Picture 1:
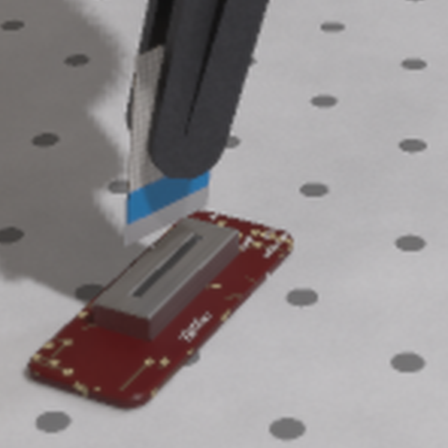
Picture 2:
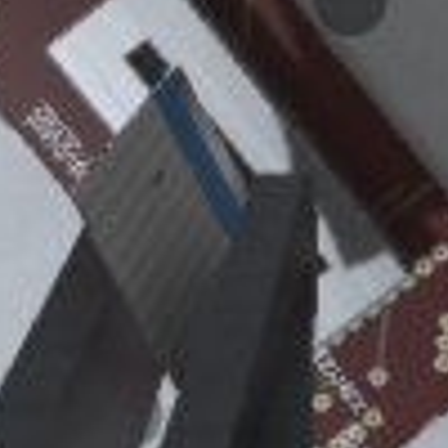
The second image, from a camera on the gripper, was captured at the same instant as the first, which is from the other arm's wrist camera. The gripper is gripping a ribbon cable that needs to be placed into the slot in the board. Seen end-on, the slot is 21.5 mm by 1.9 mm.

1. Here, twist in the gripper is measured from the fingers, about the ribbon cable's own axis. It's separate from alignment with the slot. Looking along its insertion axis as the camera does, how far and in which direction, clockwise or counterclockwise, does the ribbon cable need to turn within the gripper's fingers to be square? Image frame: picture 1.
It needs to turn 26.1° clockwise in the fingers.
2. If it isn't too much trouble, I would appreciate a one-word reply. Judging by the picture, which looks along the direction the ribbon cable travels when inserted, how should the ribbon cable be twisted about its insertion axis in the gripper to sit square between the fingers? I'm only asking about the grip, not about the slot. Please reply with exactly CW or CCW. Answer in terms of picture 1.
CW
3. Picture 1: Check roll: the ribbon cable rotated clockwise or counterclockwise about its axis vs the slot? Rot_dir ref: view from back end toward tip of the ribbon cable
Clockwise
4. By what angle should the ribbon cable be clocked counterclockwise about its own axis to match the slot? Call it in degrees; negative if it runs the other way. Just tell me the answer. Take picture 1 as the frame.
11.8
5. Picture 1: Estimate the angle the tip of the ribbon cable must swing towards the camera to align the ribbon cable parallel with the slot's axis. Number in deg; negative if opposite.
-0.3
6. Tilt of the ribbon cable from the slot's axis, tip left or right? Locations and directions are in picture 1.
Left
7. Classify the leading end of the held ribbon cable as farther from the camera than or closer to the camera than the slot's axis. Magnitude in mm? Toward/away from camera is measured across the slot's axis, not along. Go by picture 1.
Farther, 1.9 mm
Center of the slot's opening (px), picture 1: (167, 263)
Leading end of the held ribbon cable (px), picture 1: (166, 224)
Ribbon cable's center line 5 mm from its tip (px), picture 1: (168, 198)
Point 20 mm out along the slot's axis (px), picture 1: (161, 161)
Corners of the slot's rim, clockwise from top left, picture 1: (130, 293), (194, 232), (203, 235), (139, 296)
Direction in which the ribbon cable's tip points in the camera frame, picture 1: [-0.10, 0.83, 0.55]
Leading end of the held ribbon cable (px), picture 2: (241, 188)
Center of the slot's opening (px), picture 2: (227, 162)
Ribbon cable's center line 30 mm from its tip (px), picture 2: (167, 319)
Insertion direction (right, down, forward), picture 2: [-0.03, -0.08, 1.00]
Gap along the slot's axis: 6.6 mm
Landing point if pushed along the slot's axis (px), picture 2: (251, 174)
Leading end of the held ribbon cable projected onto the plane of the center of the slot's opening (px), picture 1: (168, 257)
